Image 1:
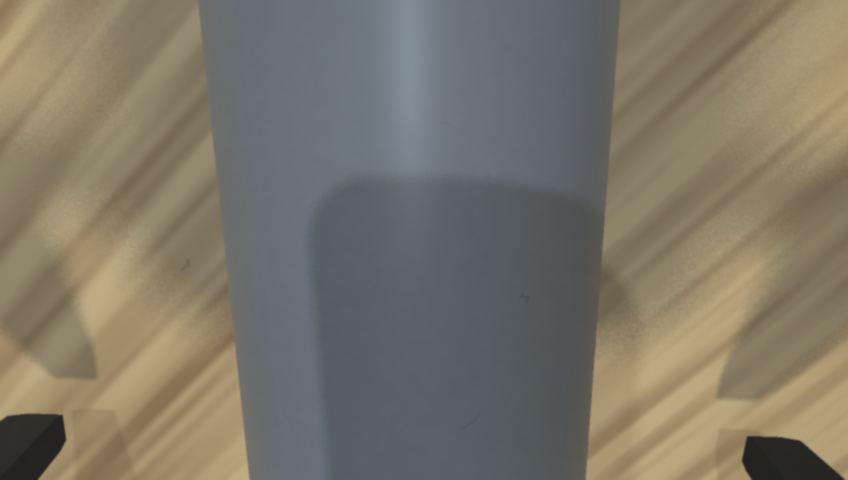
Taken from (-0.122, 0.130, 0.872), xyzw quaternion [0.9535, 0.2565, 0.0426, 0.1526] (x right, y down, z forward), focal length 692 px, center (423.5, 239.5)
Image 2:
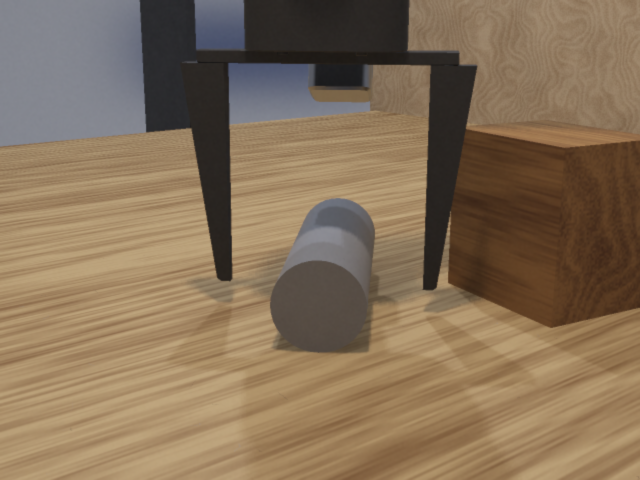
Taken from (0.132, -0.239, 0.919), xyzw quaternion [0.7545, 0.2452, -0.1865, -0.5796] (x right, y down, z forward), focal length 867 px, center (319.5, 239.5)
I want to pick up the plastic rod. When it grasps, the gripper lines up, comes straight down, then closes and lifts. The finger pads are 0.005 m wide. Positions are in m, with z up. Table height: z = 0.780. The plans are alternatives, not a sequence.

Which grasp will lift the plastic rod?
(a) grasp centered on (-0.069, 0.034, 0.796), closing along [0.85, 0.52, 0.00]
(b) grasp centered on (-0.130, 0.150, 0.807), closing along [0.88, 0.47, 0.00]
(a)
